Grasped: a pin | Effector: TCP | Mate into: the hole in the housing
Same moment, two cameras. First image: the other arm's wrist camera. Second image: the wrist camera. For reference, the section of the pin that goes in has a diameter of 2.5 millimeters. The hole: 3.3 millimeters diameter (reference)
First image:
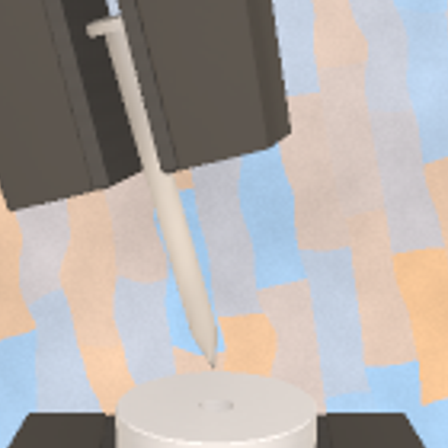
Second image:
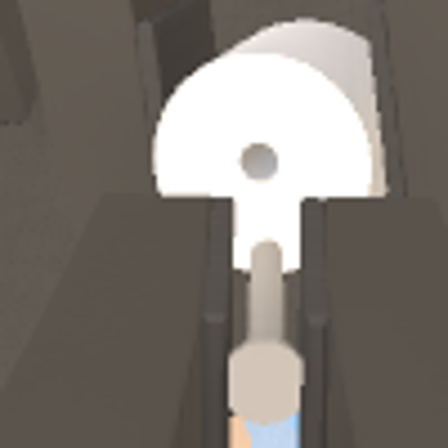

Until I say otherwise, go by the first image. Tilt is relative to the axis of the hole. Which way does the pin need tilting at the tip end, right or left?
Left
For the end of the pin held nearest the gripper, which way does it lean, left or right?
left
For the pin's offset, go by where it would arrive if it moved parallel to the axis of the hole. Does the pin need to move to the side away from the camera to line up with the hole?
No
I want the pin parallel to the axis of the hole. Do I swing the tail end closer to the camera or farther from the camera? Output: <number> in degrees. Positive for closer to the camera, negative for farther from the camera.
1
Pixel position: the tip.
(214, 368)
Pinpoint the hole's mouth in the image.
(216, 405)
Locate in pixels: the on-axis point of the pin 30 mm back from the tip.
(127, 62)
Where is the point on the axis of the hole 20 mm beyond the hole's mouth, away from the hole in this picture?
(216, 191)
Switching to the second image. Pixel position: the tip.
(267, 242)
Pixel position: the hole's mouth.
(259, 162)
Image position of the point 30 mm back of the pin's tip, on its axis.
(265, 362)
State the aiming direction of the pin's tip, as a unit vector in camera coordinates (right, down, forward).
[0.00, -0.17, 0.98]
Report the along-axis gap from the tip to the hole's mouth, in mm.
1 mm
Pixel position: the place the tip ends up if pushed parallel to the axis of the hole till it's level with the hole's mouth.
(271, 237)
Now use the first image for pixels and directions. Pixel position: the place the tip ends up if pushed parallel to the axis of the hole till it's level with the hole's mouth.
(214, 381)
